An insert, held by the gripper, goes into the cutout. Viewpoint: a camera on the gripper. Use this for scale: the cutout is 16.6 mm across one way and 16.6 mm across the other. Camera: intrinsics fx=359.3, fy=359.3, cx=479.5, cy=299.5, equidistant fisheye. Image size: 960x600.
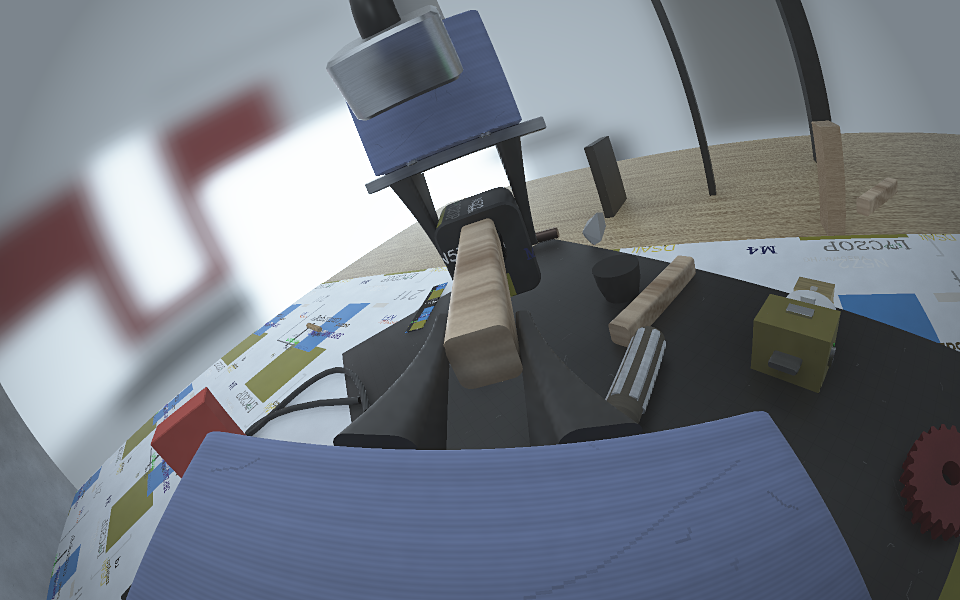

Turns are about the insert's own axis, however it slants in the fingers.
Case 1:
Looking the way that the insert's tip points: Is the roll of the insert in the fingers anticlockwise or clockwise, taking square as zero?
anticlockwise

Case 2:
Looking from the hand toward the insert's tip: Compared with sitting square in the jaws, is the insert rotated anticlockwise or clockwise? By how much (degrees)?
anticlockwise, 17 degrees

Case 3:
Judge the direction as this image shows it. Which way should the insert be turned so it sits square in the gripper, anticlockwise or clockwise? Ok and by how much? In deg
clockwise, 17 degrees

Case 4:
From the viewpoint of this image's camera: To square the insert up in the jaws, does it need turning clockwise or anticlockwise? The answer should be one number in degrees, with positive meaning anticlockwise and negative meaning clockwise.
-17

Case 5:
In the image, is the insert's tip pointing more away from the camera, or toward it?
away
